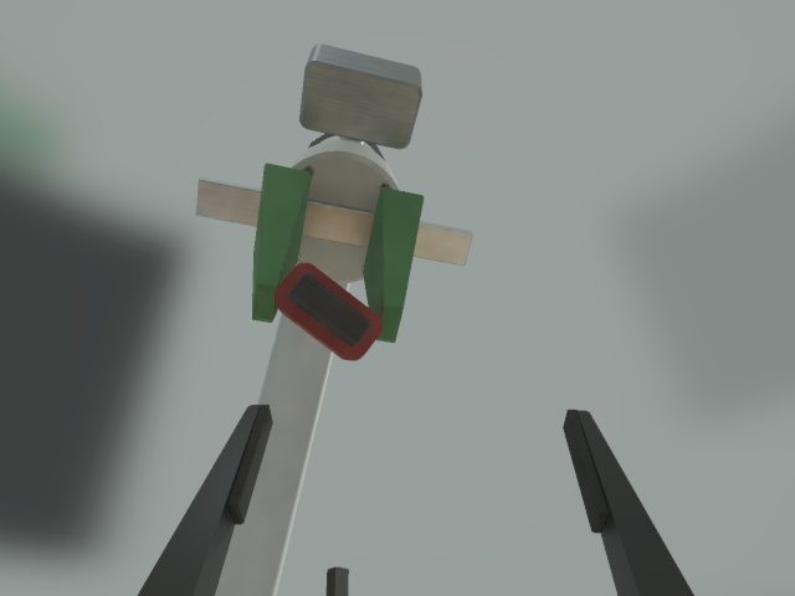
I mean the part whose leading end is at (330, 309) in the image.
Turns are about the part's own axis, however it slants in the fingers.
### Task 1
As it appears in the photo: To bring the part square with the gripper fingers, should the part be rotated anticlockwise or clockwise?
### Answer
Anticlockwise
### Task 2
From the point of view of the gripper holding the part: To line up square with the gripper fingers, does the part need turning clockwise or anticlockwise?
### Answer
Clockwise
